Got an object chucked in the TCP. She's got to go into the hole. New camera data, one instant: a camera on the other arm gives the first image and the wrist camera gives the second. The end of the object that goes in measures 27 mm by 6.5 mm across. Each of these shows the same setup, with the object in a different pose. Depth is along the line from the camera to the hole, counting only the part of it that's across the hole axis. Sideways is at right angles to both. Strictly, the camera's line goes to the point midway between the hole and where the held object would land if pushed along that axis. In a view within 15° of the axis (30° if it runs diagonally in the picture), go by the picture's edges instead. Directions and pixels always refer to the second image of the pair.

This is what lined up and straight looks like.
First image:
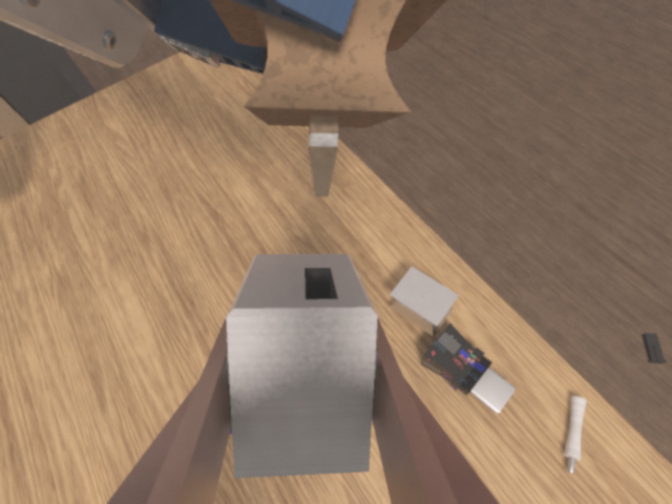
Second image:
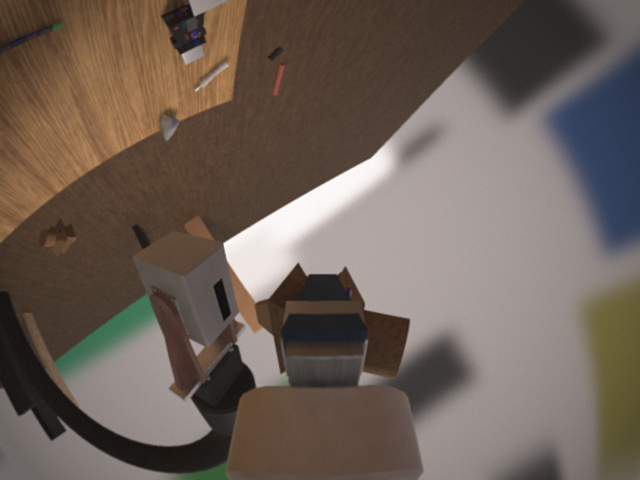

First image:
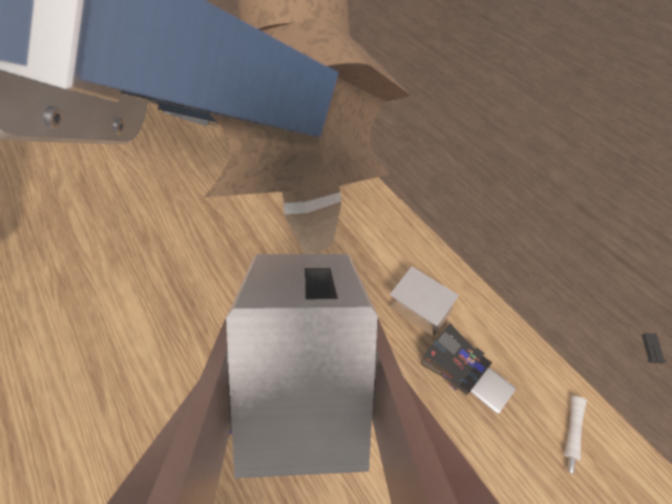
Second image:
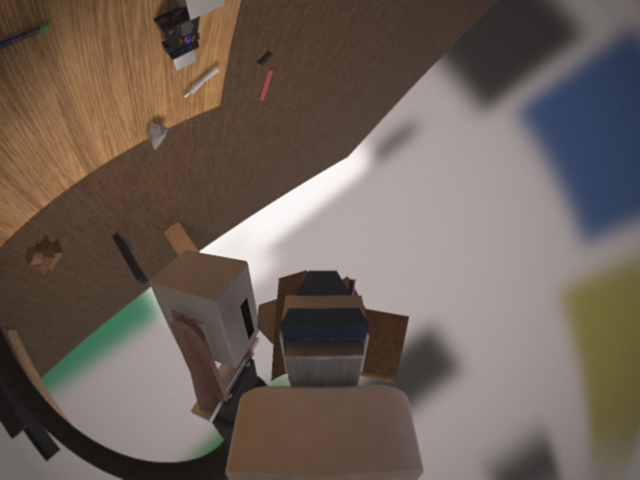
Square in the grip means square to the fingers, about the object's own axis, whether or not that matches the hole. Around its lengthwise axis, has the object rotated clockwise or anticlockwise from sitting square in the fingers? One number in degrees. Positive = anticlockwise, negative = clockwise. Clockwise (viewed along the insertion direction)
-25.2

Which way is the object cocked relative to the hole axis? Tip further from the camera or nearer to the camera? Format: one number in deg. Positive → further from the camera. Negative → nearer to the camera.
6.2

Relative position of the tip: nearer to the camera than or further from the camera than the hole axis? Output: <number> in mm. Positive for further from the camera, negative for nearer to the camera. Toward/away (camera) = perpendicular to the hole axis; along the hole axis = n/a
-4.1
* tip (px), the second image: (259, 315)
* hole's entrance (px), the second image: (247, 319)
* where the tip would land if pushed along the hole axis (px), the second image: (246, 312)

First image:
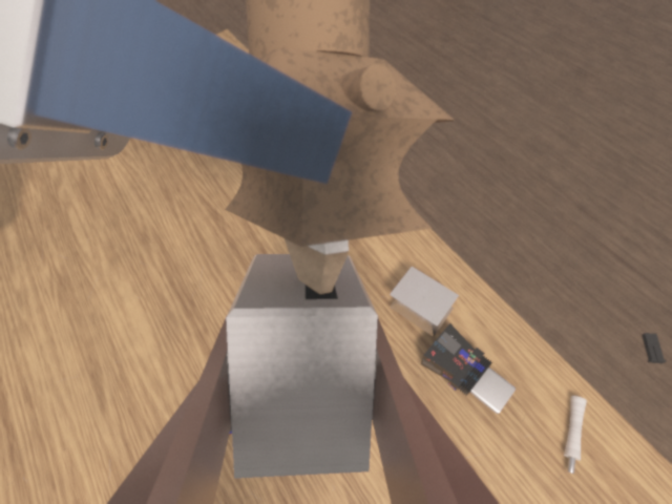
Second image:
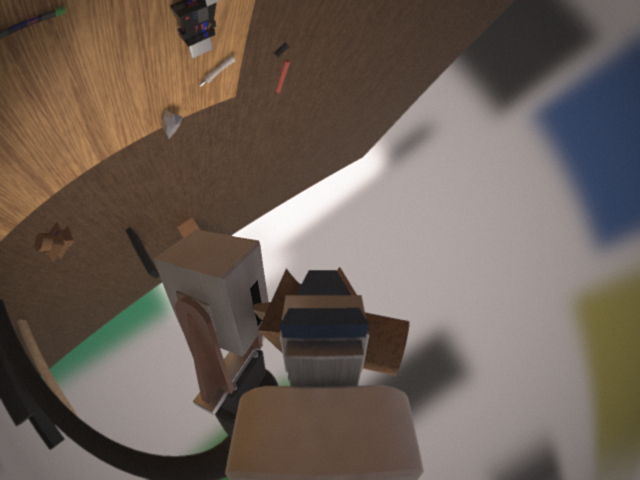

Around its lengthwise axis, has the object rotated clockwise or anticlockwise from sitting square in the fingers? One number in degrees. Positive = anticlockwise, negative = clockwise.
24.5

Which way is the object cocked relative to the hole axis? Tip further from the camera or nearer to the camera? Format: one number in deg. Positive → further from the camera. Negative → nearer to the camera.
1.3

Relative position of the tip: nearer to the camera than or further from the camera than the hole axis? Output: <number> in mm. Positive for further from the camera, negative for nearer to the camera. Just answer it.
2.1
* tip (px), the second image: (257, 311)
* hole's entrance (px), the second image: (257, 304)
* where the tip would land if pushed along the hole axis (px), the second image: (257, 311)
